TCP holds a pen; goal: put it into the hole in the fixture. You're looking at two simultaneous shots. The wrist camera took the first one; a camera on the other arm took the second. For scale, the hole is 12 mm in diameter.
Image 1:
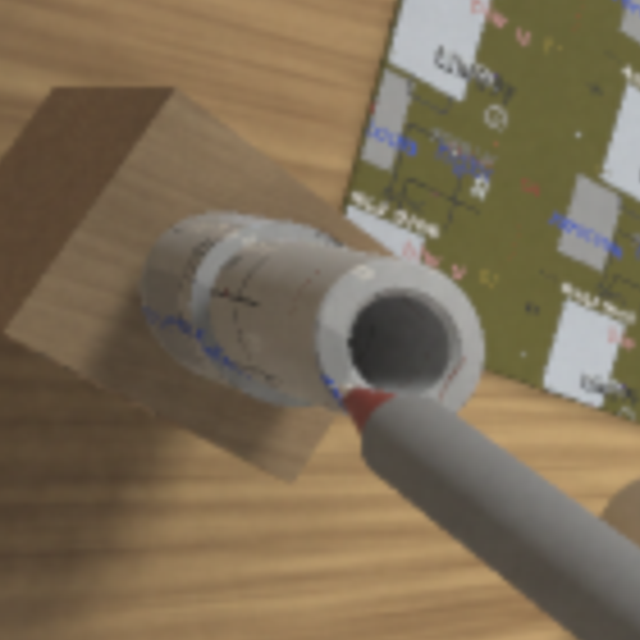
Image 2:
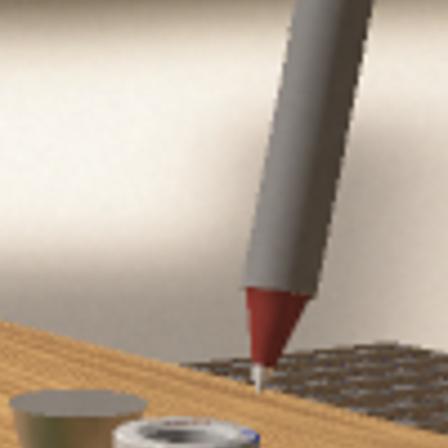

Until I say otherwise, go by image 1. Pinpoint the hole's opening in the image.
(405, 348)
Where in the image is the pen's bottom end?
(341, 387)
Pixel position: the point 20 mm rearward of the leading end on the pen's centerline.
(443, 465)
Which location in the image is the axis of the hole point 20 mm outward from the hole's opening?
(493, 373)
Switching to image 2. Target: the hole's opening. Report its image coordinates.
(186, 432)
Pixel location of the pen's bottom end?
(259, 391)
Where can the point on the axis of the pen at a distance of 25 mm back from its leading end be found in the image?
(294, 207)
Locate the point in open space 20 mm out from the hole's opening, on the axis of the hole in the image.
(191, 291)
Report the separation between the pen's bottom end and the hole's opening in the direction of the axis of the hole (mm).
7.3 mm
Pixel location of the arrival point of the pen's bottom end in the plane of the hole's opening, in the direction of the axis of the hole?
(256, 444)
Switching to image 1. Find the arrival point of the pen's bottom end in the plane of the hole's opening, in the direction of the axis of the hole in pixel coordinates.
(312, 377)
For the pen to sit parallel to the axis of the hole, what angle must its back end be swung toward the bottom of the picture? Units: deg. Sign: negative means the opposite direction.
-12.2
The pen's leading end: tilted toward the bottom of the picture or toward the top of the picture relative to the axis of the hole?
up
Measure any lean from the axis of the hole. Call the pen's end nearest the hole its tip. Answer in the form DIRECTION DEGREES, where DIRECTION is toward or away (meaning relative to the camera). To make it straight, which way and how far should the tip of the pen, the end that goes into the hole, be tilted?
away 7.9
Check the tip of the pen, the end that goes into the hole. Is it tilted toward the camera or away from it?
Toward the camera
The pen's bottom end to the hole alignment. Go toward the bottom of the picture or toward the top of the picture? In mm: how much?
up, 6.4 mm
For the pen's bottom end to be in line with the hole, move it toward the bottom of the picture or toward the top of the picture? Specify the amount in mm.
up, 6.4 mm
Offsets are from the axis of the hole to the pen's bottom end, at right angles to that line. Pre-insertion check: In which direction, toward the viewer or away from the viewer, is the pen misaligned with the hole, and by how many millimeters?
Toward the viewer, 8.9 mm
